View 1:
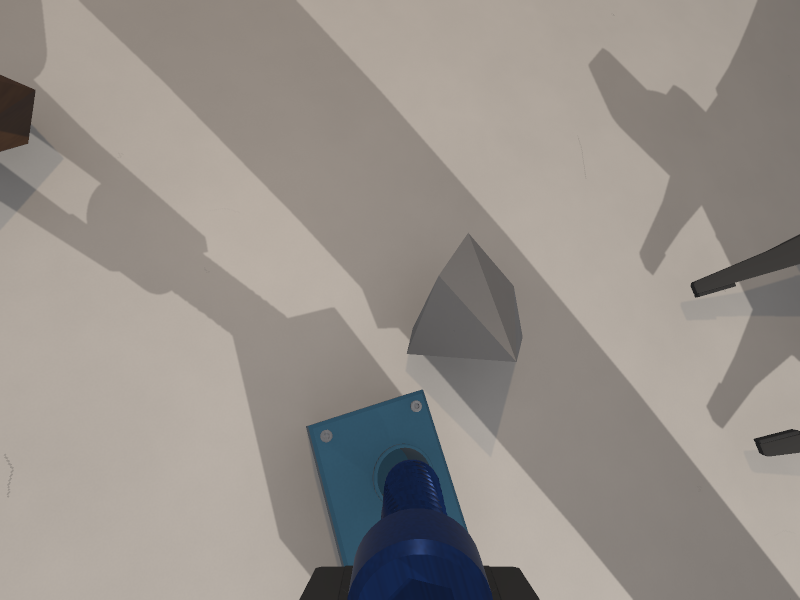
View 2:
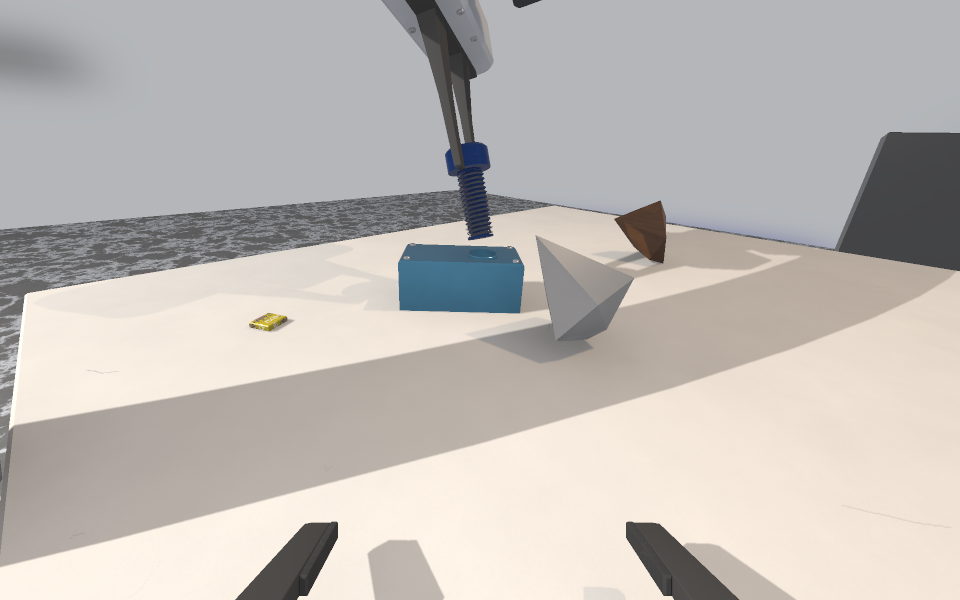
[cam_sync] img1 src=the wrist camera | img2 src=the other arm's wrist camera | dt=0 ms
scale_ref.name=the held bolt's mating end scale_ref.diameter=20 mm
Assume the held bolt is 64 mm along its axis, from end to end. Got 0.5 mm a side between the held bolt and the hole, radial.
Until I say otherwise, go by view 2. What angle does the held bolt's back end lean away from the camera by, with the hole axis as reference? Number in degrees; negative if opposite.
16
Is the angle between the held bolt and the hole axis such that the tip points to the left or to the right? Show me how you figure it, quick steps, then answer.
Tip at (480, 238)
50 mm back along its center line: (469, 168)
If it were straight, that would be at (484, 165)
The difference has a component of 15.8 px to the left
At about 1.43 px/mm, that's 15.8 / 1.43 = 11.0 mm
Its back end leans asin(11.0 / 50) = 13° that way, so its tip points to the right
Answer: right
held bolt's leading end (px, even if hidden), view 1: (411, 485)
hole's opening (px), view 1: (404, 477)
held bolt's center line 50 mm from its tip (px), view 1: (417, 576)
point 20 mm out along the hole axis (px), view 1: (418, 483)
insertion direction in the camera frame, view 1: [-0.22, 0.27, 0.94]
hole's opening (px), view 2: (482, 253)
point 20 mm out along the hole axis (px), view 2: (483, 226)
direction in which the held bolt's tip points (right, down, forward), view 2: [0.17, 0.98, 0.09]
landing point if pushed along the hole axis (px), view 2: (480, 252)
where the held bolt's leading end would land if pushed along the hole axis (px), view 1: (404, 482)
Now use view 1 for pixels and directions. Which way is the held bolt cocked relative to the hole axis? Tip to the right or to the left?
right
